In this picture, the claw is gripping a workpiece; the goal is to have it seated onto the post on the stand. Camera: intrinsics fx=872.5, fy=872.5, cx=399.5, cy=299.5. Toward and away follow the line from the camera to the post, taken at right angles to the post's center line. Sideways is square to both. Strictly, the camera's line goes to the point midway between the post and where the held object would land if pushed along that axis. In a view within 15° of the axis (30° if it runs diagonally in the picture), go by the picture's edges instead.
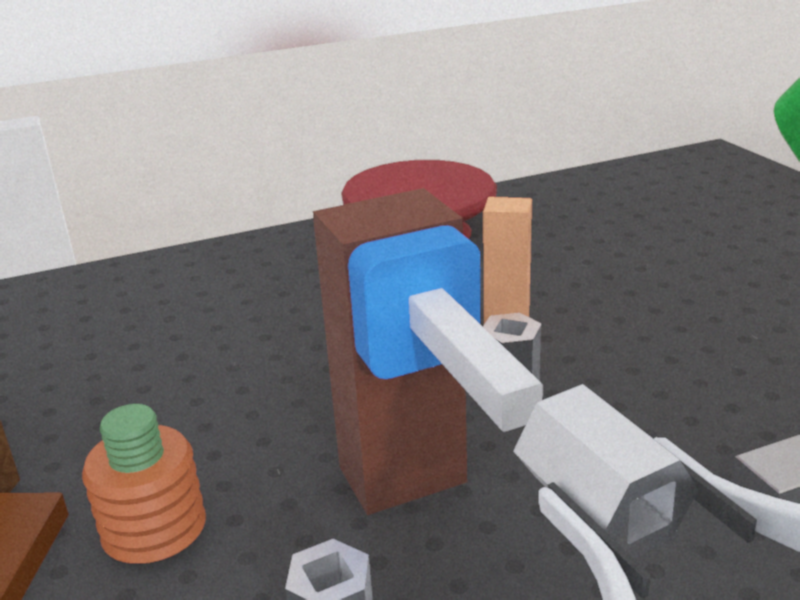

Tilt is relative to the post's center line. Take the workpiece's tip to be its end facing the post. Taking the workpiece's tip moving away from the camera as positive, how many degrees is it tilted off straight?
-3°
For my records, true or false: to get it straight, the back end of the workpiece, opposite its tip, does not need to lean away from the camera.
True
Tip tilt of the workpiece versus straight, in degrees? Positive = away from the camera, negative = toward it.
-3°
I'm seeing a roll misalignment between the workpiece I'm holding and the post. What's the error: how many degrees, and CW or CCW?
2° CCW
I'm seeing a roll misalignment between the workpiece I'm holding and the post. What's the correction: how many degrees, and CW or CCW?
2° CW
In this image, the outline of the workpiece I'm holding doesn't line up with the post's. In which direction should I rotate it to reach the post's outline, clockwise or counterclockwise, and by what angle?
Clockwise, 2°.
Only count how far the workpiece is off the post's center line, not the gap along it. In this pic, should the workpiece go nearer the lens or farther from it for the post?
Farther
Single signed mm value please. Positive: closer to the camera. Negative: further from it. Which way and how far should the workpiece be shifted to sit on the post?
-3.5
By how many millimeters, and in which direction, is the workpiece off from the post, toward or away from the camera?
3.5 mm toward the camera
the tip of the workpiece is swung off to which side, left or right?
left
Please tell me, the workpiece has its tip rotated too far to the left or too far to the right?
Too far to the left.
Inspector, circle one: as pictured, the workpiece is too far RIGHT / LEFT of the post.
Right
